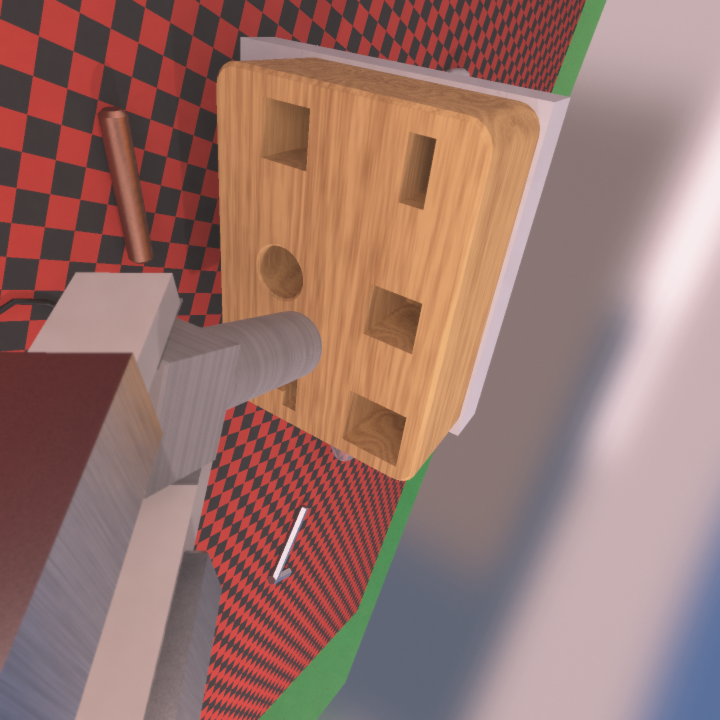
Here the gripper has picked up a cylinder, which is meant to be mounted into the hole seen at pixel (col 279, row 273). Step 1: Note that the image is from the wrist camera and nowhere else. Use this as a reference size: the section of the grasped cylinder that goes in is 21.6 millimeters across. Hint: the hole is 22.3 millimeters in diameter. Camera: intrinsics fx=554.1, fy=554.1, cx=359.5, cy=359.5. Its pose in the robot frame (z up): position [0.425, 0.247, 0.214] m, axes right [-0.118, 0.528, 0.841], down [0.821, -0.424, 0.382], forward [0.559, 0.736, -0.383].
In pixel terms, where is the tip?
[291, 344]
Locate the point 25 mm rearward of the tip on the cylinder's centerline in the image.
[248, 358]
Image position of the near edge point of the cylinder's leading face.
[319, 332]
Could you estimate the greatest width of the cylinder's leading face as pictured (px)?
68 px
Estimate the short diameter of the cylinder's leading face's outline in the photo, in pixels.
58 px
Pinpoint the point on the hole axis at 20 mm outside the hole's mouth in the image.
[245, 290]
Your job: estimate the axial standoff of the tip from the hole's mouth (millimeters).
41.0 mm
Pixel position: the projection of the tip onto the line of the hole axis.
[204, 310]
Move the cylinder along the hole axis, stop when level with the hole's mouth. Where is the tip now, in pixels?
[359, 299]
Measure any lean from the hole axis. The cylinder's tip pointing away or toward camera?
away
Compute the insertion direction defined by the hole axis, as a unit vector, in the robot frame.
[0.00, 1.00, 0.00]
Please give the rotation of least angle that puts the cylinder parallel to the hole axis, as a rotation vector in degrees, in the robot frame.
[6, 0, 19]
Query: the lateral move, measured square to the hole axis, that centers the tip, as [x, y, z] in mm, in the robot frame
[2.6, 0.0, -38.2]
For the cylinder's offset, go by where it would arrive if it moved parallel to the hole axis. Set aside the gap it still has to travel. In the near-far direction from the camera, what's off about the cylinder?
It's too near the camera.
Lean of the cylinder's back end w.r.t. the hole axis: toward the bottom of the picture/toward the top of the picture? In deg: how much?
Up, 10 deg
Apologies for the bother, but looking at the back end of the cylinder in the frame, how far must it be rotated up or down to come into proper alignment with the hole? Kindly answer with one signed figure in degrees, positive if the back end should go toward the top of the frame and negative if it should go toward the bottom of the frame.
-10°
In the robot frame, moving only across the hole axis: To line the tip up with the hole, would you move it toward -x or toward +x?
+x
